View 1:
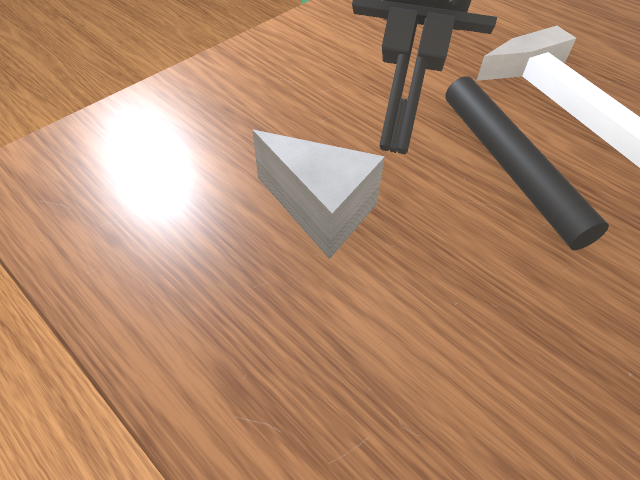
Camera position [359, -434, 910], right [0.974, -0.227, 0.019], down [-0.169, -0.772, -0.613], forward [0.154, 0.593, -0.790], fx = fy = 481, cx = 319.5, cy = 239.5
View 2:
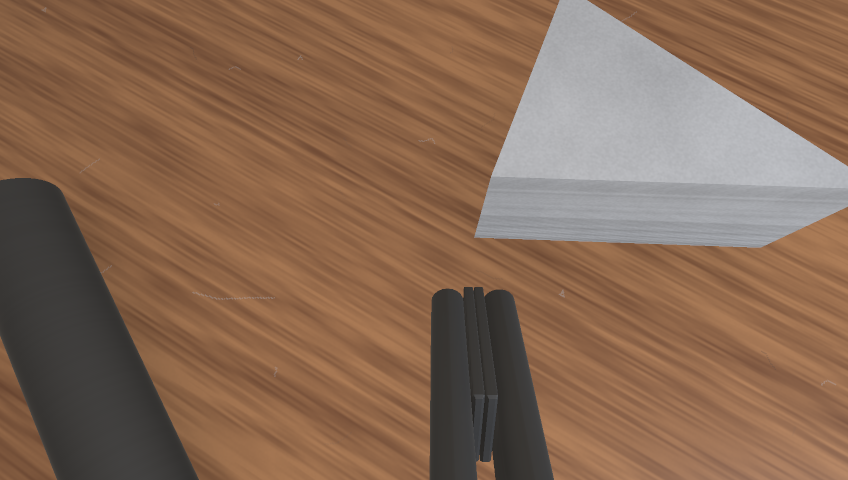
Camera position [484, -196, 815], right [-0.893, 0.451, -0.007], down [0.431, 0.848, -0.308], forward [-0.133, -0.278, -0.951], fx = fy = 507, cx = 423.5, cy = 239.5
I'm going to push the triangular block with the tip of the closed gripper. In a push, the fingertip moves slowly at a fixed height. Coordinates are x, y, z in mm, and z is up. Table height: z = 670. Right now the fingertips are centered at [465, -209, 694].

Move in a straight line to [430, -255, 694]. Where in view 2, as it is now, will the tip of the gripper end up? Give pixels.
[505, 108]

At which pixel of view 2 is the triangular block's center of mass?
[609, 154]

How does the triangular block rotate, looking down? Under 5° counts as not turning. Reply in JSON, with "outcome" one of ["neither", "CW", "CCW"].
{"outcome": "CW"}
